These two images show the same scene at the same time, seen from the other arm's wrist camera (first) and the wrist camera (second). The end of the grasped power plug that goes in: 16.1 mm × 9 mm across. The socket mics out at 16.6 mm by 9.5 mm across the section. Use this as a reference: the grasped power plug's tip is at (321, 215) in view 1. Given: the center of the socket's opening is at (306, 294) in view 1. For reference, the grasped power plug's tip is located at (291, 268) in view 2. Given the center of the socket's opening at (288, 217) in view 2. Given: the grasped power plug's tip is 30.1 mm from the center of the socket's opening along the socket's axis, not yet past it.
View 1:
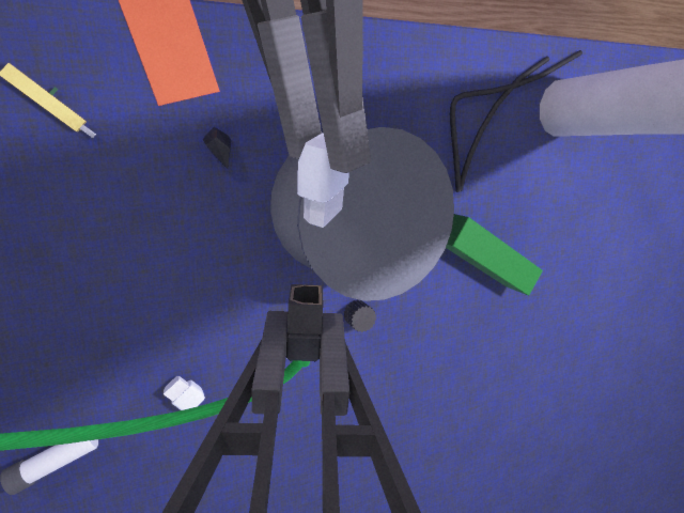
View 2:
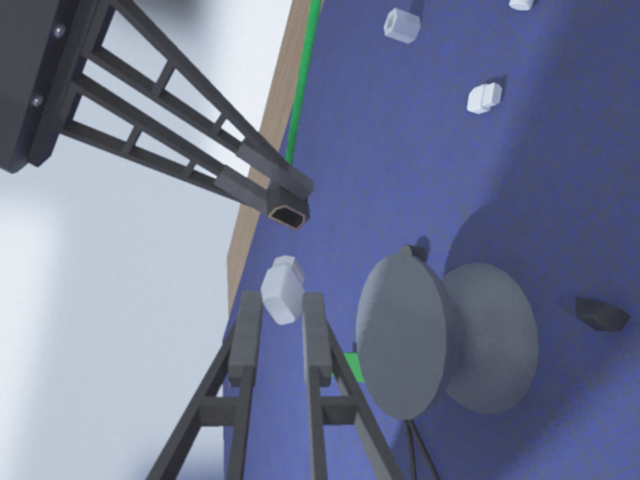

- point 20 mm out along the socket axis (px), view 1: (308, 243)
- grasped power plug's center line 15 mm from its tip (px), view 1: (324, 177)
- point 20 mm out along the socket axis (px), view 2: (290, 245)
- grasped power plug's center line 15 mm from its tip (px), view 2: (285, 289)
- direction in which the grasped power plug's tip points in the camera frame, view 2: [0.13, -0.58, 0.81]
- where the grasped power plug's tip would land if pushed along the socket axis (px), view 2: (288, 224)
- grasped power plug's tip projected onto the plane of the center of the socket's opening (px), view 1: (317, 291)

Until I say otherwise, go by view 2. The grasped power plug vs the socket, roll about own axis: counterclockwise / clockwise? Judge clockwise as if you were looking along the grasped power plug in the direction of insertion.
clockwise

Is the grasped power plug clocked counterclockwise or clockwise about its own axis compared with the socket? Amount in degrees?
26 deg clockwise

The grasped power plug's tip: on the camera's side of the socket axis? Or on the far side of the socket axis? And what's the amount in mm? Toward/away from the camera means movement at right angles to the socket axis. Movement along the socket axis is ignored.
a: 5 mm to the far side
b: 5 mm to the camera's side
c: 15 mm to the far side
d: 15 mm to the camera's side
a

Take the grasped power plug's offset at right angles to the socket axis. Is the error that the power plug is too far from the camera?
Yes

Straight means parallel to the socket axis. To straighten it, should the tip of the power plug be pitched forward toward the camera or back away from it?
The tip should be pitched forward toward the camera.

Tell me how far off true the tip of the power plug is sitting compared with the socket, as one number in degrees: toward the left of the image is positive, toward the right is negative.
-13°

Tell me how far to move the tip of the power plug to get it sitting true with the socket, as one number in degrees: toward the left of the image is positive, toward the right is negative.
13°

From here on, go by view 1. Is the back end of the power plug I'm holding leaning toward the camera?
Yes.

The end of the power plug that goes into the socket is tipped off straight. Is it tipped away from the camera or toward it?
away
